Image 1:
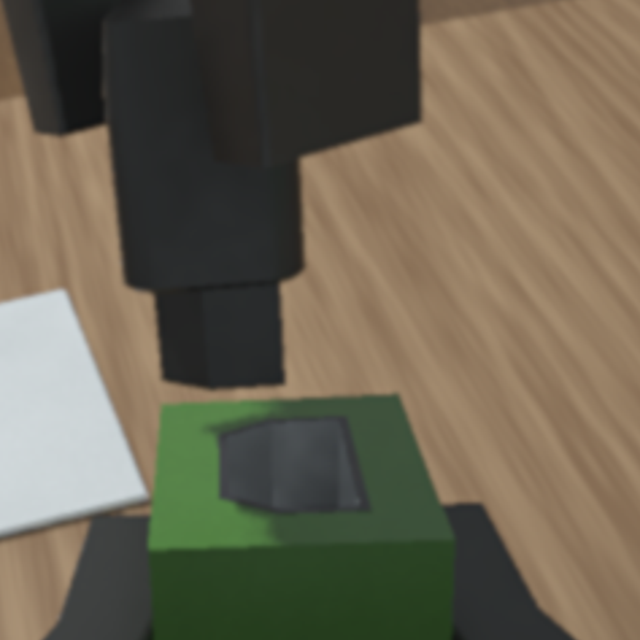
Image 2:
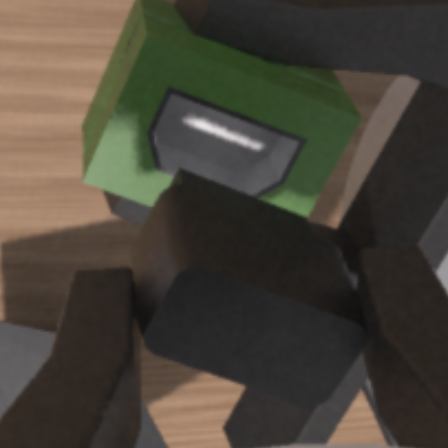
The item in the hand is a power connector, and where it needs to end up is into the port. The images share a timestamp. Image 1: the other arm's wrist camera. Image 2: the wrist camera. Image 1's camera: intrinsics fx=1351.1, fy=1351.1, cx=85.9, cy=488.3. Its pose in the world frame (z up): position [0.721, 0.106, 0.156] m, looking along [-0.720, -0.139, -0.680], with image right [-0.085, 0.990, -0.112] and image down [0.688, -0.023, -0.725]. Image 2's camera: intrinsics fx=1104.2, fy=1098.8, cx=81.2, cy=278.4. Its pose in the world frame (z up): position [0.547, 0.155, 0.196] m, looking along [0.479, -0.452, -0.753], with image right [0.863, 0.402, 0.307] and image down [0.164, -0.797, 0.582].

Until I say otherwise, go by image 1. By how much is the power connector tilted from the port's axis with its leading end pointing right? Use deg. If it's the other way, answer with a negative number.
2

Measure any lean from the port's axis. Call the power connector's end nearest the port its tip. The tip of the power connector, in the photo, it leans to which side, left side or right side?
right

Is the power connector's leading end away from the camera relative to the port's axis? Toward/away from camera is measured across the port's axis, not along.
no

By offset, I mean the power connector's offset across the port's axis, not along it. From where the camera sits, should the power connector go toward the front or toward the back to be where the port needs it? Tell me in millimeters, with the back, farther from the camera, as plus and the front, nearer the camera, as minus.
+2.1 mm

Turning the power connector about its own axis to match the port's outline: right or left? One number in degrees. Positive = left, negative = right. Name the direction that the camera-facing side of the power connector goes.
-2

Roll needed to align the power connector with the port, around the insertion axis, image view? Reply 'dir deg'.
ccw 2

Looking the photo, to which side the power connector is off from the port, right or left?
Left

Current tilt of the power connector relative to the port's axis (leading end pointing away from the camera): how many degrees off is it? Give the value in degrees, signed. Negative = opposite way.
1
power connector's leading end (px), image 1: (224, 350)
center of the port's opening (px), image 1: (288, 462)
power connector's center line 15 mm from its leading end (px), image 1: (210, 168)
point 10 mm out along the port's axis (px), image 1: (285, 352)
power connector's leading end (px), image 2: (226, 221)
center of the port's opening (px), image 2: (220, 150)
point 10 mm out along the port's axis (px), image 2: (228, 180)
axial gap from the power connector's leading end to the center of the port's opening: 11.0 mm
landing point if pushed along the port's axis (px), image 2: (217, 186)
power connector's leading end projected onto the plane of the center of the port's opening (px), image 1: (228, 473)
